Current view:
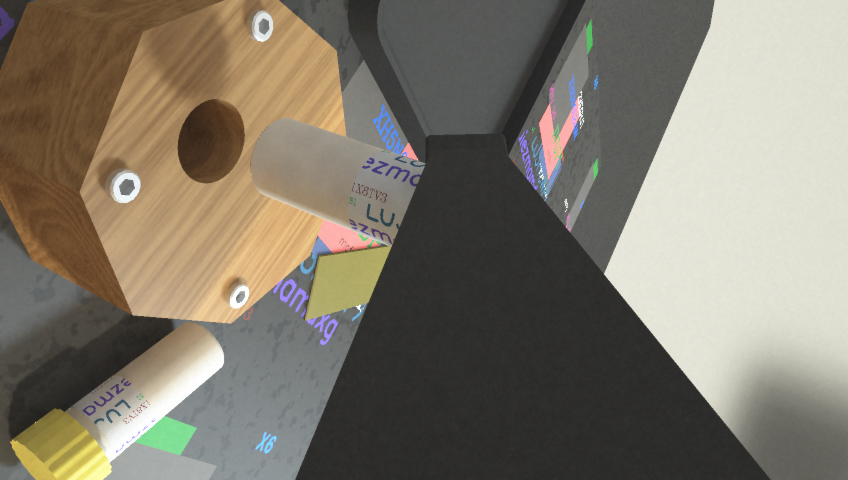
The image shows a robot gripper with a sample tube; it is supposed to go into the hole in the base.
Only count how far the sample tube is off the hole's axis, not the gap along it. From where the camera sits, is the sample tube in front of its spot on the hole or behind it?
behind

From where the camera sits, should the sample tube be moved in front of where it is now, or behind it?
in front

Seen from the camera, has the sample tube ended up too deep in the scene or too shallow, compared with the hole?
Too deep

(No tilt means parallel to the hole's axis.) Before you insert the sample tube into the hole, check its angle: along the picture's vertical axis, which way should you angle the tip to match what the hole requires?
Down

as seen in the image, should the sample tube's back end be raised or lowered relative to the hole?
it should be raised.

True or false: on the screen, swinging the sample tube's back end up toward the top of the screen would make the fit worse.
False

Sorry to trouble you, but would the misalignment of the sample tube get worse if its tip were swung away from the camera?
No

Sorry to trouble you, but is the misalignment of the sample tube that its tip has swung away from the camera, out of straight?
No

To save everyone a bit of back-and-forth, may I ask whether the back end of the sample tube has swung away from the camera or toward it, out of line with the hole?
Away
